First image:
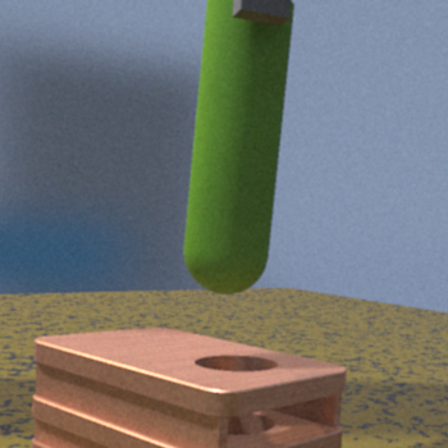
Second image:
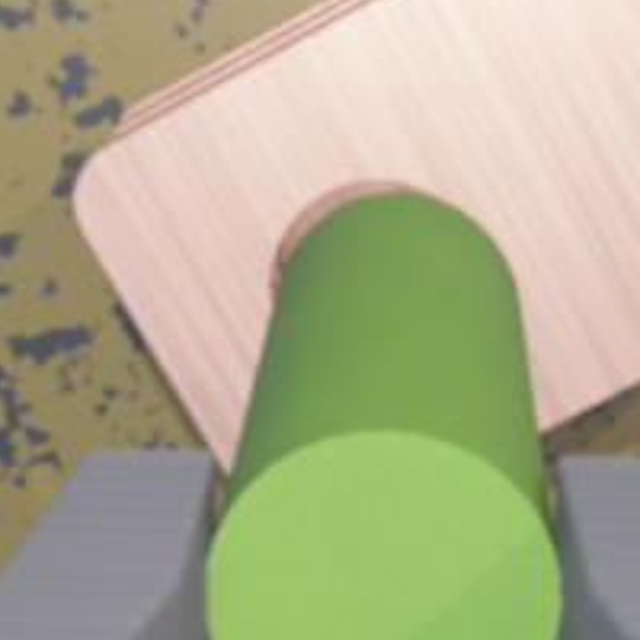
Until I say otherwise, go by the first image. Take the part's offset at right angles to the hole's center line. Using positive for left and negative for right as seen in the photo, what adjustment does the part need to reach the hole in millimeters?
-5 mm

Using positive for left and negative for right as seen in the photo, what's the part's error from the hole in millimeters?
+5 mm

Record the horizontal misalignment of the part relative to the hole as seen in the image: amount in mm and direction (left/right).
5 mm left

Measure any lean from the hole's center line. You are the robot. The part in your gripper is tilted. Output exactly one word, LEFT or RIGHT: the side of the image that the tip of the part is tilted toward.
LEFT

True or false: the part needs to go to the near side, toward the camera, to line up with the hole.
True

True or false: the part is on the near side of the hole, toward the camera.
False
